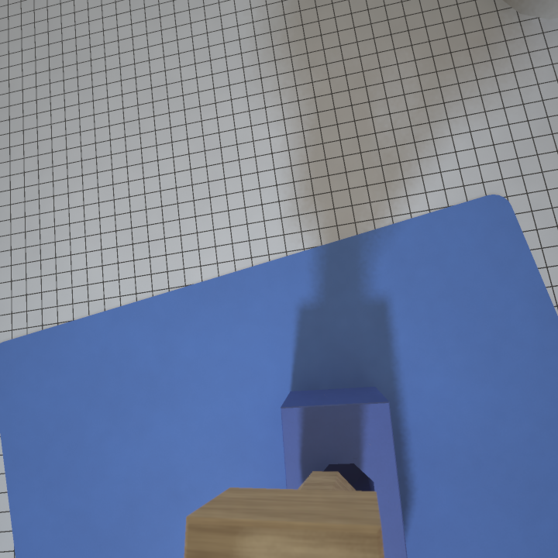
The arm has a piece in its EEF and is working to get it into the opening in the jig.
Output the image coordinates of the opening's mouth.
[344, 496]
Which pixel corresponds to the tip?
[327, 506]
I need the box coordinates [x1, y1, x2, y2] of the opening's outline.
[313, 463, 376, 529]
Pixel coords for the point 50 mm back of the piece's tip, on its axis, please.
[312, 552]
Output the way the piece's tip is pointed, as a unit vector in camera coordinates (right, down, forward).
[0.22, 0.31, 0.93]
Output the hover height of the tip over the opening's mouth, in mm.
10 mm
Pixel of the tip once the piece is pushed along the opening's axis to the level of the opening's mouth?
[327, 495]
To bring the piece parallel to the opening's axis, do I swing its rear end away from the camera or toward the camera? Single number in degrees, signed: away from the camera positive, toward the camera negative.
10
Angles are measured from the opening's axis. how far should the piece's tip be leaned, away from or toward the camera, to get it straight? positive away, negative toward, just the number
-10°
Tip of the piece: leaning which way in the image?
Right
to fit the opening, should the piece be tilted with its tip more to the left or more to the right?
left
